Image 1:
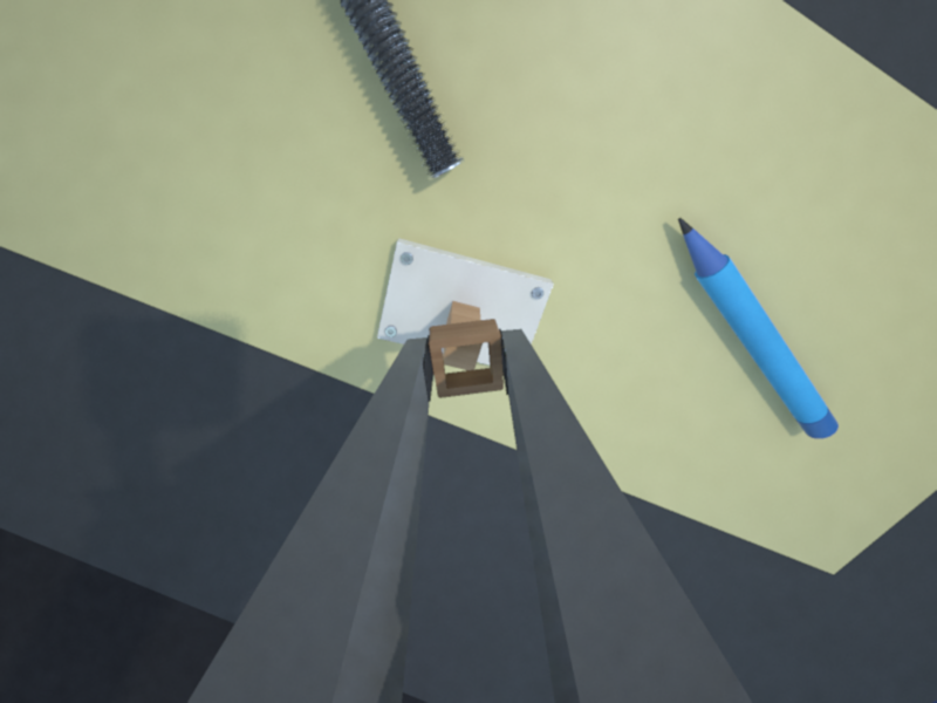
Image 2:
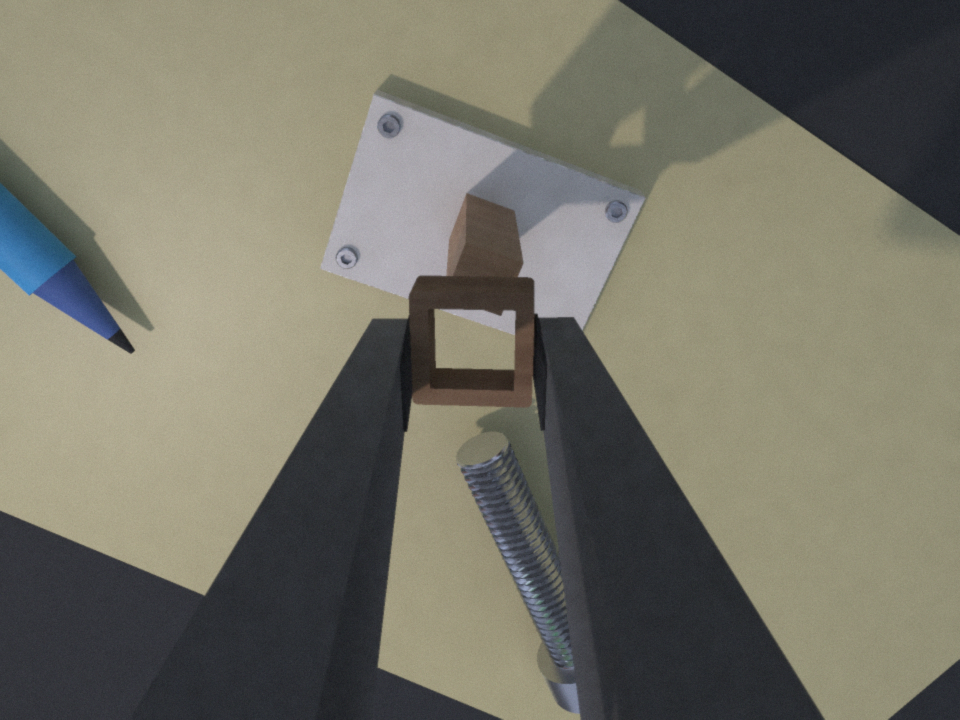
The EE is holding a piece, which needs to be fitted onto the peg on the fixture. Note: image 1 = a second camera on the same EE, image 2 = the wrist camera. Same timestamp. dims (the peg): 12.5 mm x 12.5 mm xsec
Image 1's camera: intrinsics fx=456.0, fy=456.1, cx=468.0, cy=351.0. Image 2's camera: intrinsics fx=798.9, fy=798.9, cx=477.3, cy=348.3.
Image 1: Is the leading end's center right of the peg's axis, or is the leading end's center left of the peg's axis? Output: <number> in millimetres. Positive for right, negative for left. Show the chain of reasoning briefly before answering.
Leading end at [465, 351], peg at [462, 353]
Gap along the axis ≈ 11.0 mm
Pushed straight on, it lands at [465, 337]
Its miss has a component of 3.1 px right
Scale that way ≈ 2.71 px/mm
Offset = 3.1 / 2.71 = 1.1 mm
So: 1.1

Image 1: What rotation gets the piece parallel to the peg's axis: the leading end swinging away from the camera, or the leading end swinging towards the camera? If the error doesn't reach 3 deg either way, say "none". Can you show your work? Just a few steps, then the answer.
If it were straight, the piece would be seen about 26° from end-on
It's seen about 30° from end-on
Its tail end leans 30 - 26 = 4° away from the camera, so its leading end points towards the camera
So: Away

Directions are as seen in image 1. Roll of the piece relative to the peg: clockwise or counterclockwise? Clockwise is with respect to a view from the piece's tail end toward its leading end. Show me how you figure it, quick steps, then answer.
Across its leading end, its midline runs from [432, 355] to [497, 347]
Matched to the peg, that would run from [433, 344] to [496, 357]
So it's rolled about 21° counterclockwise
So: Counterclockwise

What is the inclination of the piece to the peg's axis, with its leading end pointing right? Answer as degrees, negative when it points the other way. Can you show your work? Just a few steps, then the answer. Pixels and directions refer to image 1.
Leading end at [465, 351]
10 mm back along its center line: [467, 366]
If it were straight, that would be at [465, 364]
The difference has a component of 2.5 px right
At about 3.08 px/mm, that's 2.5 / 3.08 = 0.8 mm
Its tail end leans asin(0.8 / 10) = 5° that way, so its leading end points left
So: -5

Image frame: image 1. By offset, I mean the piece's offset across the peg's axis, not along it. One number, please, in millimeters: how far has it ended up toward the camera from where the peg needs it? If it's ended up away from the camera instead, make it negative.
+6.6 mm

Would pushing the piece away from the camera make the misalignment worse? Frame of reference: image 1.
No
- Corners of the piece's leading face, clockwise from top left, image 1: [428, 326], [495, 317], [499, 374], [437, 382]
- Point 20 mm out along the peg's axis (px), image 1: [461, 380]
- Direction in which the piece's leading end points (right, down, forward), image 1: [-0.09, -0.50, 0.86]
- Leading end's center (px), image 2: [475, 331]
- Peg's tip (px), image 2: [483, 280]
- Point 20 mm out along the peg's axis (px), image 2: [485, 320]
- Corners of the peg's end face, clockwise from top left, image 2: [465, 242], [523, 263], [501, 316], [444, 296]
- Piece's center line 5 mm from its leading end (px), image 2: [473, 340]
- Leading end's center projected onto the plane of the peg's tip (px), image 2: [475, 309]
